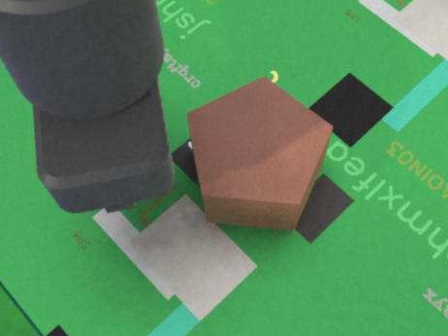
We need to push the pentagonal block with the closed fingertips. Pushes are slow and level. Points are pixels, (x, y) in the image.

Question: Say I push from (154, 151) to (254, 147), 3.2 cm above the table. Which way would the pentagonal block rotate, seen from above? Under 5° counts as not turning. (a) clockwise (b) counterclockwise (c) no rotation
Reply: c
